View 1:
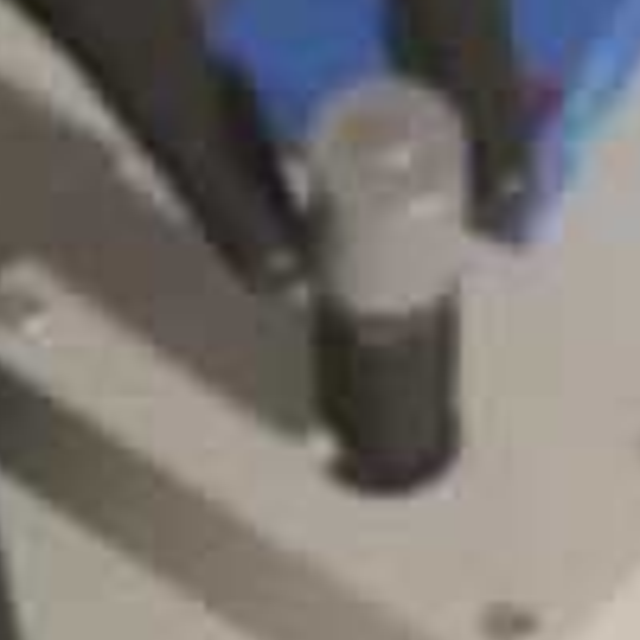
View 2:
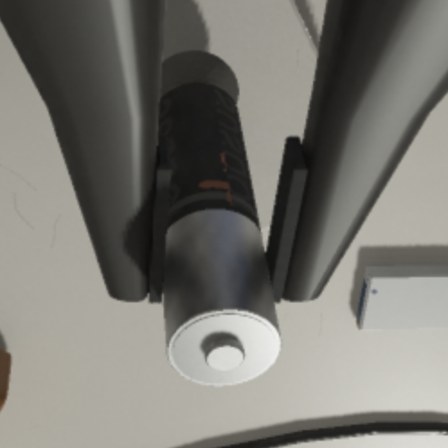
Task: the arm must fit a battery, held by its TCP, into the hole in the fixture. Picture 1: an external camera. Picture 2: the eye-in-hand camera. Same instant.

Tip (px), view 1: (386, 401)
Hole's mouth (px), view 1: (386, 434)
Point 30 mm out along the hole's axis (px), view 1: (369, 256)
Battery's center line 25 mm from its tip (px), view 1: (385, 278)
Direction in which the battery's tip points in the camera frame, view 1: [-0.11, 0.38, 0.92]
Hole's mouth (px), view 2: (191, 95)
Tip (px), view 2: (194, 120)
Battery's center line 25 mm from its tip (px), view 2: (207, 220)
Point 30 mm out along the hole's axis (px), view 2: (207, 187)
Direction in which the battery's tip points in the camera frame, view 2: [0.00, -0.72, 0.69]
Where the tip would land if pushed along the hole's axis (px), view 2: (191, 101)
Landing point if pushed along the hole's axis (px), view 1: (389, 441)
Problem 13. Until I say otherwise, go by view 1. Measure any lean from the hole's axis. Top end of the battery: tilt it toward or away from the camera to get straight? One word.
away
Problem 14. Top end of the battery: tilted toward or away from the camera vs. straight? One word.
toward
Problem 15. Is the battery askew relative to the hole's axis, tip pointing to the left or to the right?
Left
